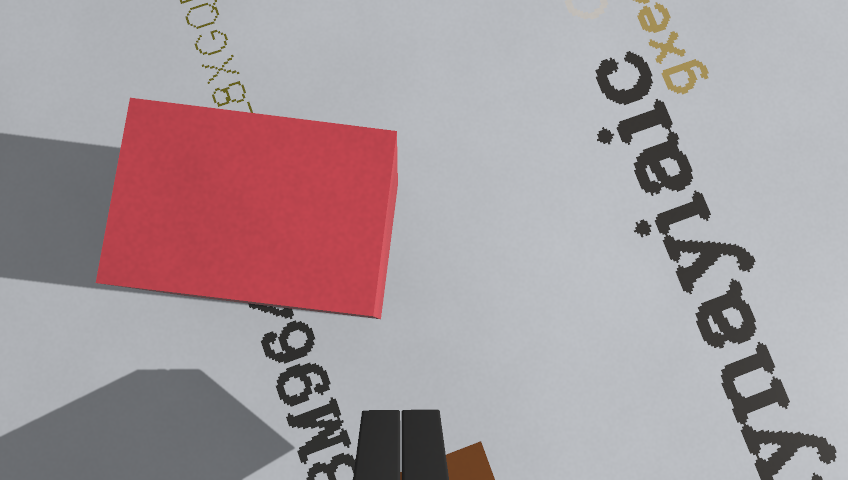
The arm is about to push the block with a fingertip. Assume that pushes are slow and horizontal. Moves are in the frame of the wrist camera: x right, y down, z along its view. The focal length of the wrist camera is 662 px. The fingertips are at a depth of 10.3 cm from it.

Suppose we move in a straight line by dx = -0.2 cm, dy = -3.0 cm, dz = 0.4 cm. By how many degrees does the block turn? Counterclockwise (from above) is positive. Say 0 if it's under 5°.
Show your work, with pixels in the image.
The push goes from [400, 447] to [388, 256].
In the image, it goes mostly up.
The center of mass is at [274, 224]. Projected to the push's height, it's at [268, 220].
The push's line passes right of the center of mass.
Pushing up, right of the center of mass, turns it counterclockwise.
Answer: 30

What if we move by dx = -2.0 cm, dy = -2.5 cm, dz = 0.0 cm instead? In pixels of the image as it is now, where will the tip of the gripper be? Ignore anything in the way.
[275, 284]
